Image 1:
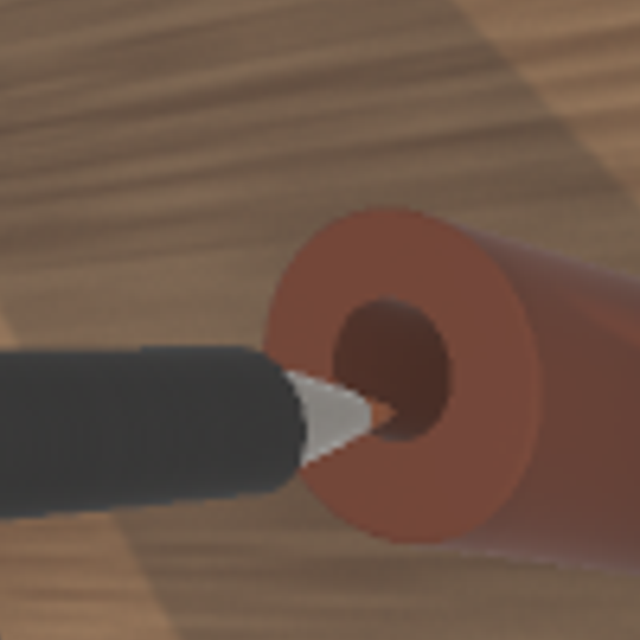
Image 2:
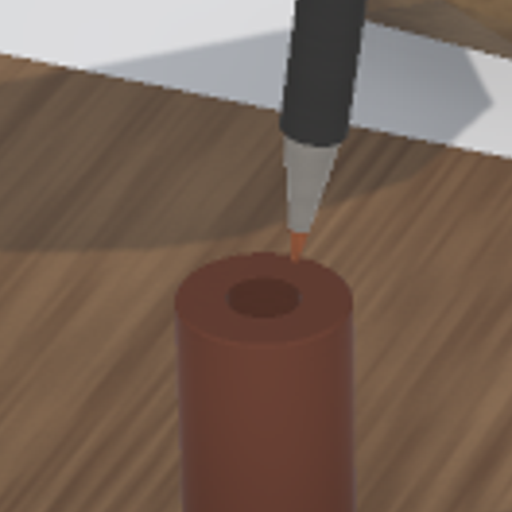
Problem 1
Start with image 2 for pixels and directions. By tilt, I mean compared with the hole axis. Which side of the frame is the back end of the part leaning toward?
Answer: Right

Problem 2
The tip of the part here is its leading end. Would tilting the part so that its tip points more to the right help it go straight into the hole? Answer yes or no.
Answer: yes

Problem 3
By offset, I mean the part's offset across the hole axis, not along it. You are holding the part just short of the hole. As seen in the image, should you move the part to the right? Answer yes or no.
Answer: No
